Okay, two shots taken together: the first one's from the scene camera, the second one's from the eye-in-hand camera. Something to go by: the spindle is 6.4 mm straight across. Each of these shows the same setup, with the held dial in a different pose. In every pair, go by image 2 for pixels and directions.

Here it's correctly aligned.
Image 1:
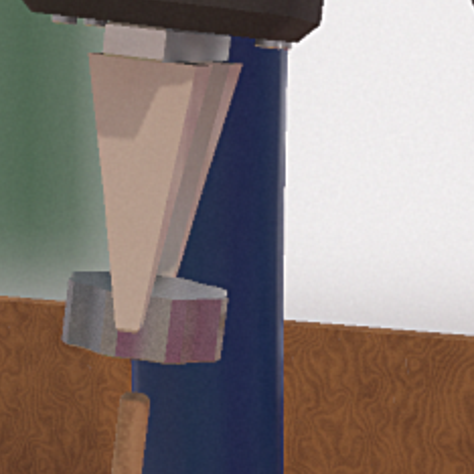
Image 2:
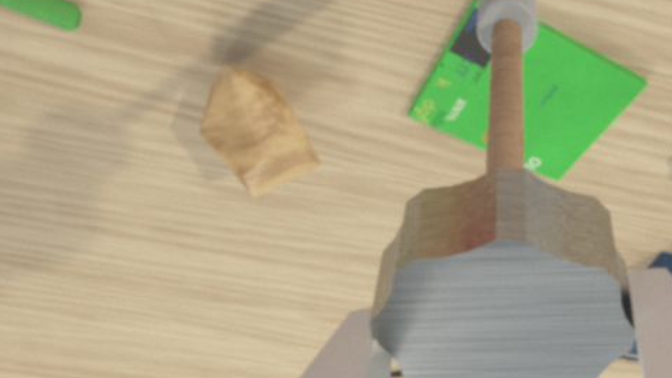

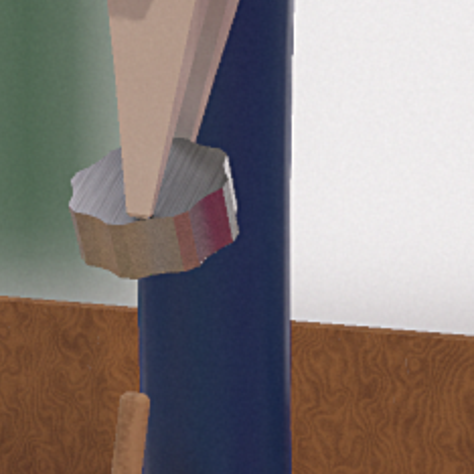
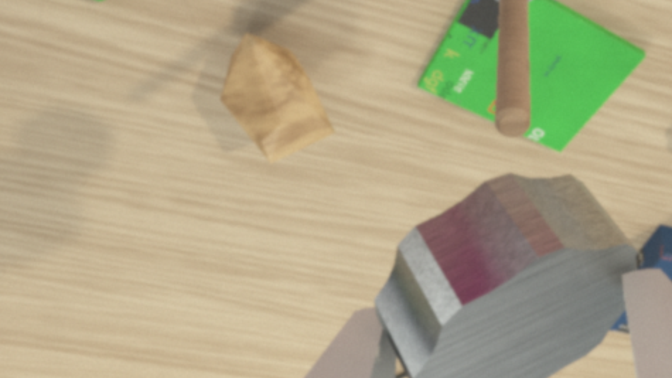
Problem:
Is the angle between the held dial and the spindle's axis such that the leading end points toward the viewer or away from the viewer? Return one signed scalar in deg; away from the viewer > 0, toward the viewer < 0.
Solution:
-7.8

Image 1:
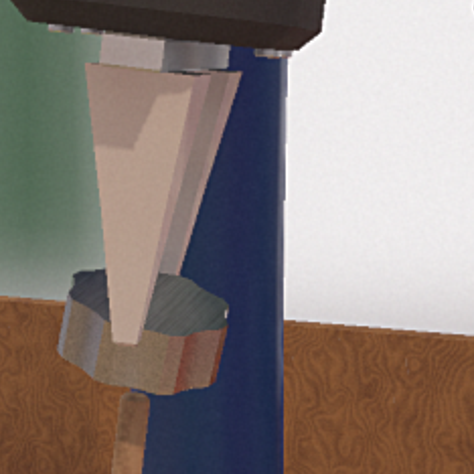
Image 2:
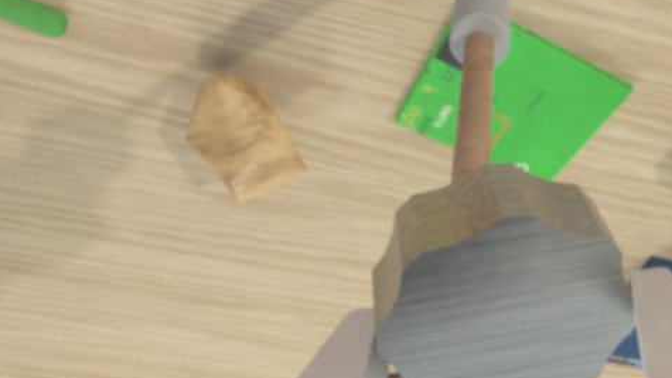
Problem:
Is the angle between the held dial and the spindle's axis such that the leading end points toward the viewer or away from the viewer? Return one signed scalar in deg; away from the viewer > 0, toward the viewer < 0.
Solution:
+9.7

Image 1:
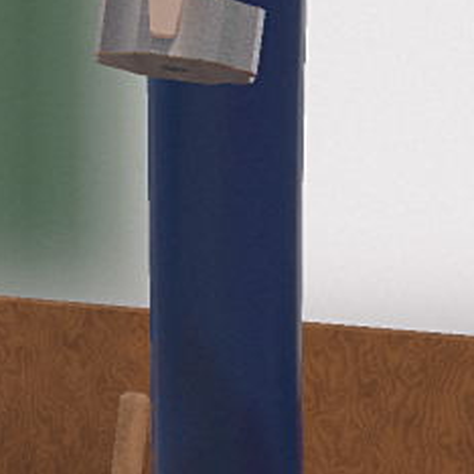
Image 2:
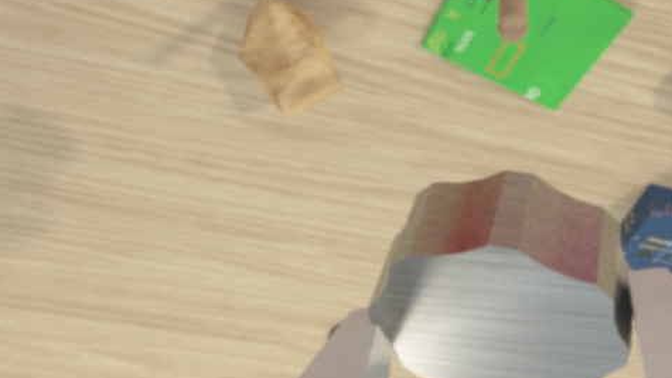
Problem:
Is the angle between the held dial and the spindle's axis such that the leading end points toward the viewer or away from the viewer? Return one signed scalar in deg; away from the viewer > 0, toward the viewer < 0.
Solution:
-2.3

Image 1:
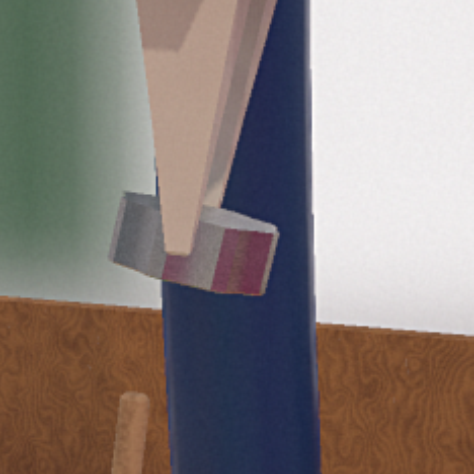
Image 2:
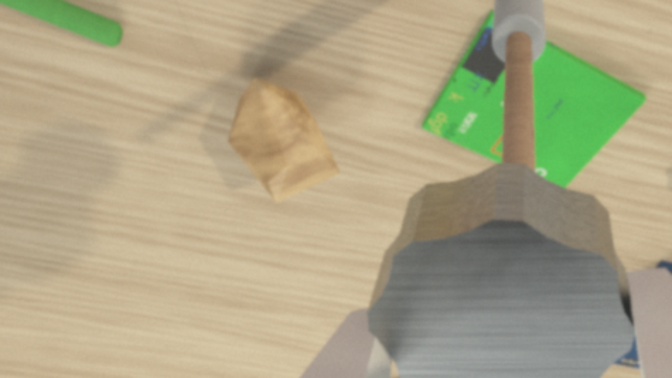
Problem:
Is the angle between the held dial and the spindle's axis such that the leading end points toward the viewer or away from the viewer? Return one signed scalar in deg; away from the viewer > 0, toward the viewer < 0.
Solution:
+6.0
